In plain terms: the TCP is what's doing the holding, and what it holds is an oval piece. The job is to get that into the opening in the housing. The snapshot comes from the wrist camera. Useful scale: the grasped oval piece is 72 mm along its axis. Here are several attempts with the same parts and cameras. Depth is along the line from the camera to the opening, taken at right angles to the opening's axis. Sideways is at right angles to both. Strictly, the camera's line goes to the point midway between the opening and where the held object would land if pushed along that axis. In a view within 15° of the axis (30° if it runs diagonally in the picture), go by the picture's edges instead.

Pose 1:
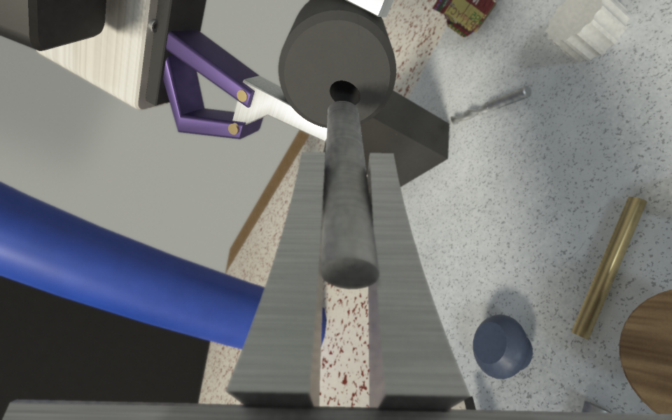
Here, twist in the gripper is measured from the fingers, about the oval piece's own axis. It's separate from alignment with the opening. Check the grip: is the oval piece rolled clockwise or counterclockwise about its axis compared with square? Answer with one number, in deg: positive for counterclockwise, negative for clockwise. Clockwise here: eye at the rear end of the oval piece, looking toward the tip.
-9
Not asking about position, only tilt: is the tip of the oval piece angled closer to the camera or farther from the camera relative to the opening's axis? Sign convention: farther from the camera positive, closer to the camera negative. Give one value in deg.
+2
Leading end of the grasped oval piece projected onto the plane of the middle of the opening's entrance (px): (343, 94)

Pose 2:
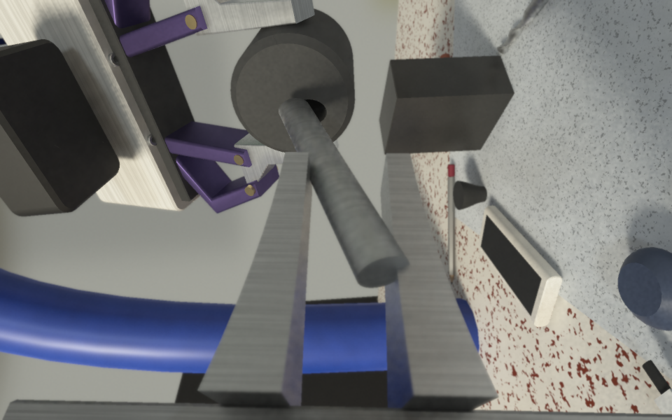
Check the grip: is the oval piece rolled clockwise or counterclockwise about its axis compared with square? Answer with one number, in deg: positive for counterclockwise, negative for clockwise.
0
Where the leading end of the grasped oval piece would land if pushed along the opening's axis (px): (295, 103)

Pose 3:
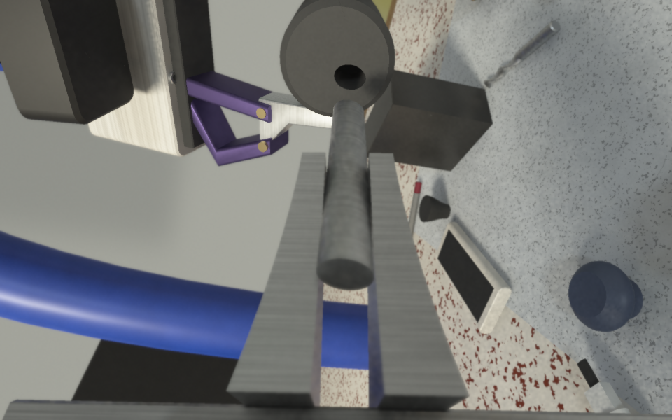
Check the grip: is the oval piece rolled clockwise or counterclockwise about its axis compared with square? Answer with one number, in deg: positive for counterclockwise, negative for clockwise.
-16
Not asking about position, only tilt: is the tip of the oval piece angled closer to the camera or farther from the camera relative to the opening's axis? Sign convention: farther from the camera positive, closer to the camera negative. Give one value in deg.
-1
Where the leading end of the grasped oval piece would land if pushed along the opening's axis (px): (347, 90)

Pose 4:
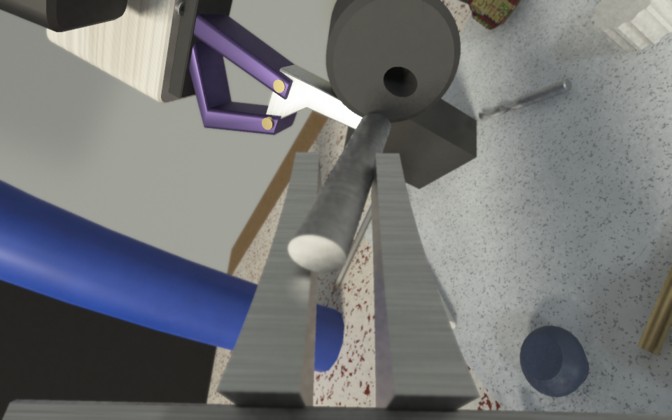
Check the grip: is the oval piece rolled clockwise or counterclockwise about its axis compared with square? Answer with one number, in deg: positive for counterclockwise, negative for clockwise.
-5
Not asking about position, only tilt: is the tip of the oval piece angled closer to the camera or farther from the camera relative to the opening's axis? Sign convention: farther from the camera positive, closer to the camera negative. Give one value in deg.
+11
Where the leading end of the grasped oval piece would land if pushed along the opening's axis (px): (374, 120)

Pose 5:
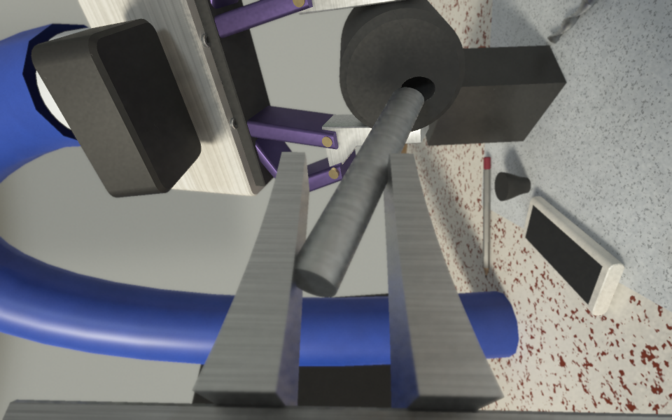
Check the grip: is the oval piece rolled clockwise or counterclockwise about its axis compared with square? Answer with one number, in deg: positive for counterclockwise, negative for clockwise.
+1
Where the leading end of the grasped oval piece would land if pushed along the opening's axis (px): (403, 86)

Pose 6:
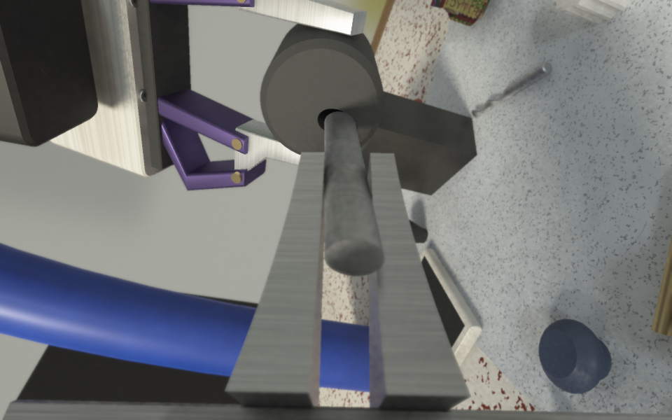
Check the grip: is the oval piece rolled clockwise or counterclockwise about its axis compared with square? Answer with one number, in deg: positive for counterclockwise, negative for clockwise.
-10
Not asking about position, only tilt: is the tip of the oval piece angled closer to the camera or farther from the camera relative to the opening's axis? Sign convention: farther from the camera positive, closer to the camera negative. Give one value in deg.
+6
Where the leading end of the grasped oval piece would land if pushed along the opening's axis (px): (339, 119)

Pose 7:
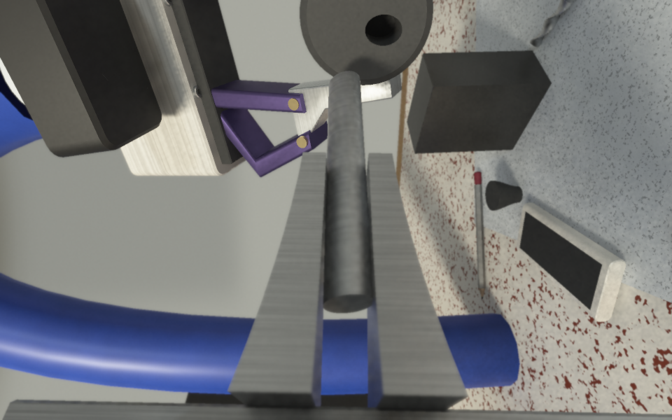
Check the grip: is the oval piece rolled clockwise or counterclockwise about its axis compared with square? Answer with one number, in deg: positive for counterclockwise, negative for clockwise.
+30
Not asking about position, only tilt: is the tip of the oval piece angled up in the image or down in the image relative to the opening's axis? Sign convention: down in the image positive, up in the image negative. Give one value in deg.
-20
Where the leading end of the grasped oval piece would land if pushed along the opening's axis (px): (344, 76)

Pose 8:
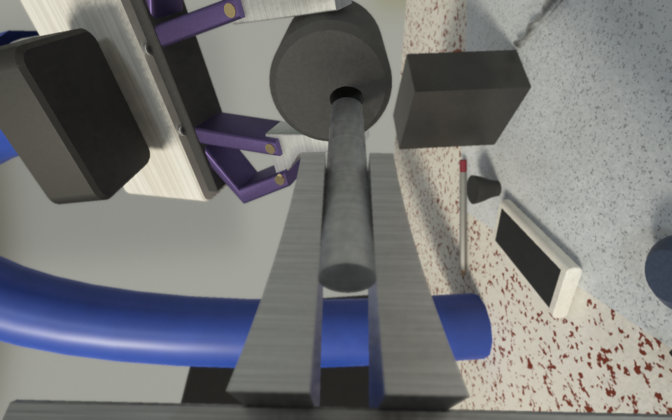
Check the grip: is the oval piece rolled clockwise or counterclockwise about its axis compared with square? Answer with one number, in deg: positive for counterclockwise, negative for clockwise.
0
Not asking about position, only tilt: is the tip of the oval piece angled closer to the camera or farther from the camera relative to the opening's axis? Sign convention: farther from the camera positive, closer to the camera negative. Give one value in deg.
0
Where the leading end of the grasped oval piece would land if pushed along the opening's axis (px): (346, 99)
